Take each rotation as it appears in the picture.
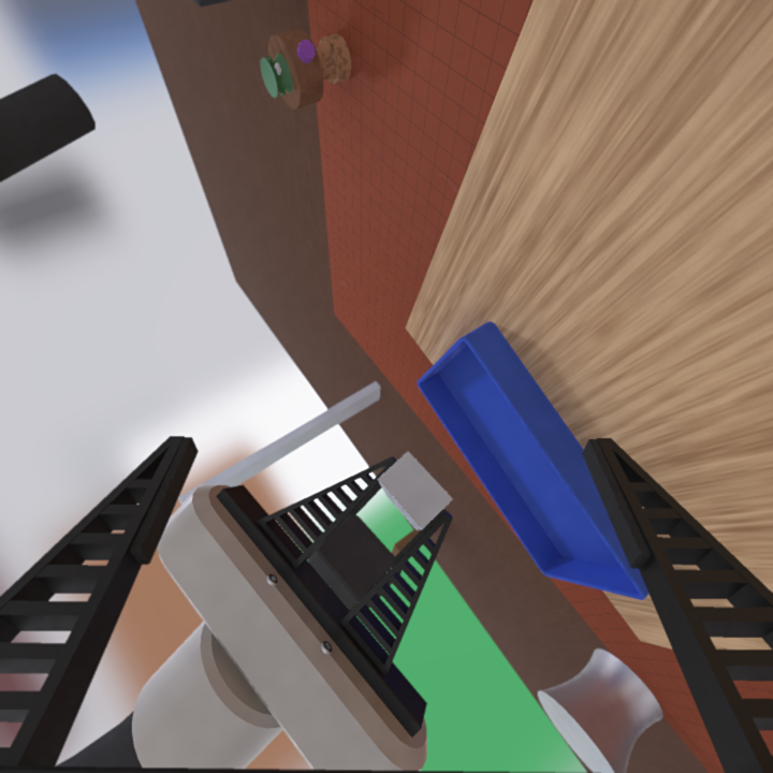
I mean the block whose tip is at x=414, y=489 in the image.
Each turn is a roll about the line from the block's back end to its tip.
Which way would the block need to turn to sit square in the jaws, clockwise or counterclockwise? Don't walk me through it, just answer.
counterclockwise

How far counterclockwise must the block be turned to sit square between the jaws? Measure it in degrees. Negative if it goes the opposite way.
2
